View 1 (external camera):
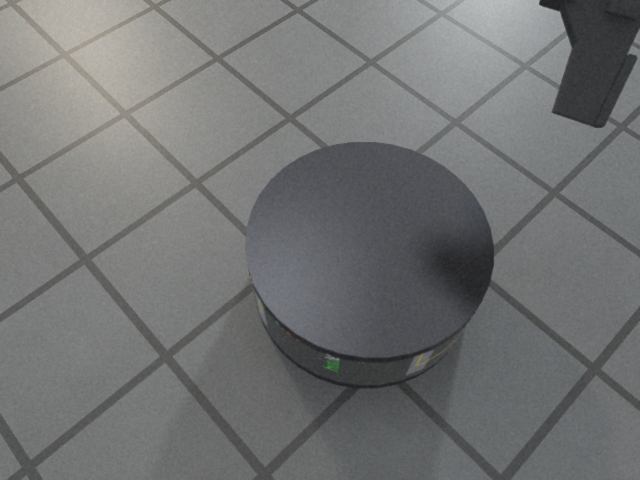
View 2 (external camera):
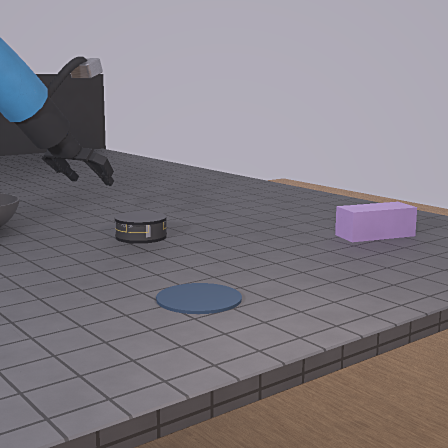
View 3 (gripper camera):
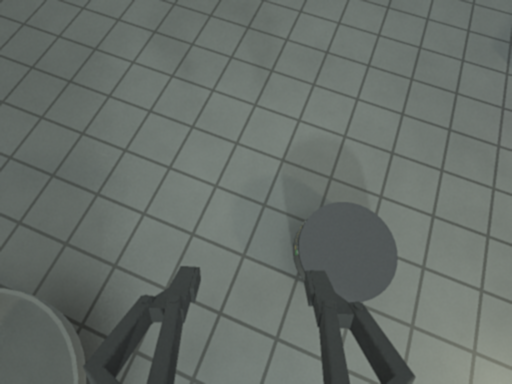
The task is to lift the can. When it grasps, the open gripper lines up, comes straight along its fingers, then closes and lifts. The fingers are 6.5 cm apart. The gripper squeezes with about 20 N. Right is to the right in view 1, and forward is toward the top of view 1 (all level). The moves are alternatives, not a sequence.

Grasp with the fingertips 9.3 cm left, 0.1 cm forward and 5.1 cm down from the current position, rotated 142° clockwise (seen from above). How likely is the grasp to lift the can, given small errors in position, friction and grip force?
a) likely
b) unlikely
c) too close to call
b

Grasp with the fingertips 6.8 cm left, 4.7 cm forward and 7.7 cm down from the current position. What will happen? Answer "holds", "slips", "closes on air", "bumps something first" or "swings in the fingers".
slips

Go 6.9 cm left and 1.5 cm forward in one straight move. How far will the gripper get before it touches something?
All the way
